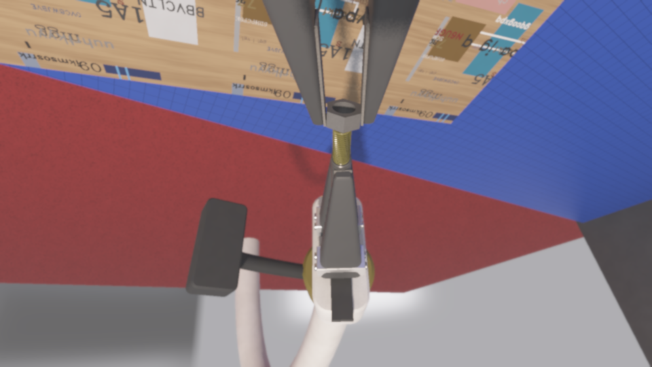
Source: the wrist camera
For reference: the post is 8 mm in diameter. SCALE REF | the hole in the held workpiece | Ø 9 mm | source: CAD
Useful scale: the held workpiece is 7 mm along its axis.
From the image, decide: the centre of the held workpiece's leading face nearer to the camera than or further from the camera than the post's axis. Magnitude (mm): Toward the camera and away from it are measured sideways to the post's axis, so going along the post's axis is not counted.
2 mm nearer
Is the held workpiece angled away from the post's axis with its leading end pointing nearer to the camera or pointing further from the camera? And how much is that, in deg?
17 degrees nearer
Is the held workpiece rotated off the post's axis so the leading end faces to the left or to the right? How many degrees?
3 degrees left
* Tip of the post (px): [342, 126]
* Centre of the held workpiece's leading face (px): [342, 123]
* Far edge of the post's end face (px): [342, 119]
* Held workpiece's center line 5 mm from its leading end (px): [343, 111]
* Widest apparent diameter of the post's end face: 19 px
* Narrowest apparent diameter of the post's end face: 14 px
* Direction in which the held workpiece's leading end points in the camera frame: [-0.05, 0.74, 0.67]
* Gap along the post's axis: 4 mm
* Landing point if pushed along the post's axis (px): [342, 130]
